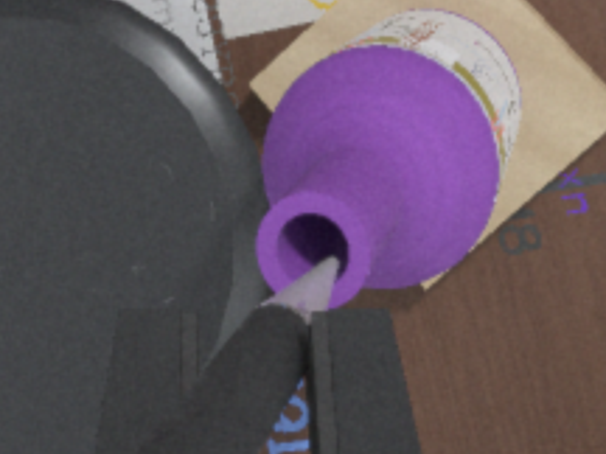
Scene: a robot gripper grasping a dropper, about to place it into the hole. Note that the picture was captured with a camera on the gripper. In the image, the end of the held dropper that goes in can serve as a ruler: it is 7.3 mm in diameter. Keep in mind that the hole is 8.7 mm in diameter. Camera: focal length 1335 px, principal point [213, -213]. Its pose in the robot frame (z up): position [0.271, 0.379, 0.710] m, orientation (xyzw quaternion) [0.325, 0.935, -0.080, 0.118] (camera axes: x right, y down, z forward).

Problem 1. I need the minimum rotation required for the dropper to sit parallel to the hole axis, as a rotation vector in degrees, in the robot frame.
[0, 0, 0]
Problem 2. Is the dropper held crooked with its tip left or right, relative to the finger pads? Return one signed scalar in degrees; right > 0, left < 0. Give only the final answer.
+16
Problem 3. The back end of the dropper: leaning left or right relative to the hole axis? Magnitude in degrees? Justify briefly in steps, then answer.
Tip at [332, 263]
50 mm back along its center line: [213, 434]
If it were straight, that would be at [213, 434]
The difference has a component of 0.0 px right
At about 12.28 px/mm, that's 0.0 / 12.28 = 0.0 mm
Its back end leans asin(0.0 / 50) = 0° that way
Final answer: 0 deg
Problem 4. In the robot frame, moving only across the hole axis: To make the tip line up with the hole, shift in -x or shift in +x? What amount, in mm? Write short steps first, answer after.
Move right ≈ -2.5 mm, along [-0.79, 0.61, 0.00]
Move down in the image ≈ -1.0 mm, along [0.61, 0.79, 0.00]
x: -2.5 × -0.79 + -1.0 × 0.61 = 1.4 mm
Final answer: 1.4 mm +x
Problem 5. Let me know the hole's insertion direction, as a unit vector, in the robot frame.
[0.00, 0.00, -1.00]
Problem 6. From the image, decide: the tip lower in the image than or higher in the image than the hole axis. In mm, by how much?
1.0 mm lower
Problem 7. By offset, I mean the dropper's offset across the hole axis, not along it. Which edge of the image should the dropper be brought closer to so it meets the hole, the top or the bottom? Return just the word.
top
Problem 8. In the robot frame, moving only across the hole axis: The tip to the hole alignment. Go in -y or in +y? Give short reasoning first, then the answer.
Move right ≈ -2.5 mm, along [-0.79, 0.61, 0.00]
Move down in the image ≈ -1.0 mm, along [0.61, 0.79, 0.00]
y: -2.5 × 0.61 + -1.0 × 0.79 = -2.3 mm
Final answer: -y
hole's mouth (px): [312, 250]
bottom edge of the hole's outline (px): [312, 289]
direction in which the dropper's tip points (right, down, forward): [0.27, 0.07, 0.96]
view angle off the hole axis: 19 deg
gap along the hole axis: 1.1 mm
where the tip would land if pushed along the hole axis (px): [333, 260]
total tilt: 0 deg
